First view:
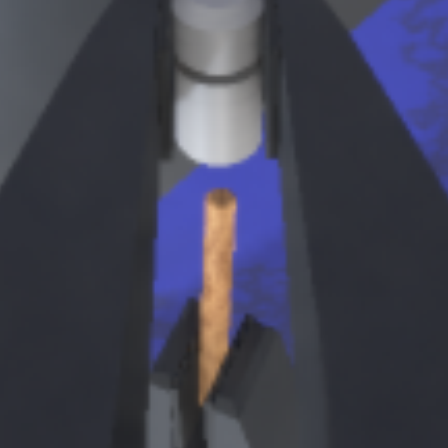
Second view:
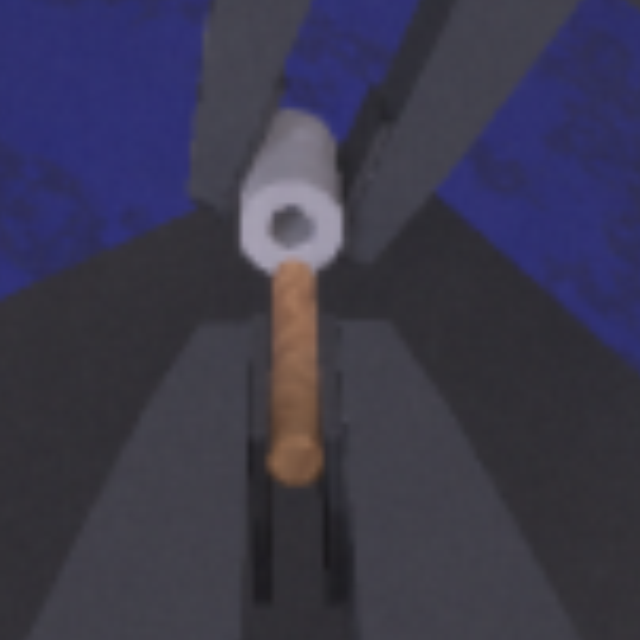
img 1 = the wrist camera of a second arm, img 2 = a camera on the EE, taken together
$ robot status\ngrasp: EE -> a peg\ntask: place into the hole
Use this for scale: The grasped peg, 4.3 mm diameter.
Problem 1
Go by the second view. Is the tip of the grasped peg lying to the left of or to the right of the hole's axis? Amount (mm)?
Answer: 0.2 mm right

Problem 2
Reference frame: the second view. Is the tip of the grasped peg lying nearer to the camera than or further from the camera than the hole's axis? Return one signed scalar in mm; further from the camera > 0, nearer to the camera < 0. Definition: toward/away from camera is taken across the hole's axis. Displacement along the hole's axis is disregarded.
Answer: 0.0

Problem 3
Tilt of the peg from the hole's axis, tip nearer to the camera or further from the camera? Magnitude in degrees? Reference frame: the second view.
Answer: 6° further

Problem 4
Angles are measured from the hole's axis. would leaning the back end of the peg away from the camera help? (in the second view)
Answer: yes

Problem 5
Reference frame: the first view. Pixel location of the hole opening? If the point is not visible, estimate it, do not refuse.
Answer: (219, 134)

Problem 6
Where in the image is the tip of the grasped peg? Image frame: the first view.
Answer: (220, 196)

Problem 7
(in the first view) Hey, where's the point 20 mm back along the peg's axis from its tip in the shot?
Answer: (216, 299)

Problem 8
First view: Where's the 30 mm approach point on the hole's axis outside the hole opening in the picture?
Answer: (220, 282)

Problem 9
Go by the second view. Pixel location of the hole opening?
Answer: (290, 229)

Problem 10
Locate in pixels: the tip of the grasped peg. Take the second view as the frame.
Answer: (293, 277)

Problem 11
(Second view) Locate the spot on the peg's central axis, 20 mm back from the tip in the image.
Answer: (294, 354)

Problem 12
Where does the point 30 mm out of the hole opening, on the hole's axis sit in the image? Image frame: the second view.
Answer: (293, 364)

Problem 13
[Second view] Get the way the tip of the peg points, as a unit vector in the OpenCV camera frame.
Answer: [0.02, -0.34, 0.94]

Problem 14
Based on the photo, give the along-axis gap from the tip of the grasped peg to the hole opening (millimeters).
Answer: 11.8

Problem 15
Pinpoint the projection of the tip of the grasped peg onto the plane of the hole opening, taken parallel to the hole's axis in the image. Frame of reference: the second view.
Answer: (292, 229)

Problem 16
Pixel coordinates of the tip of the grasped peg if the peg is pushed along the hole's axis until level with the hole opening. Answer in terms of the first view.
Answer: (220, 134)
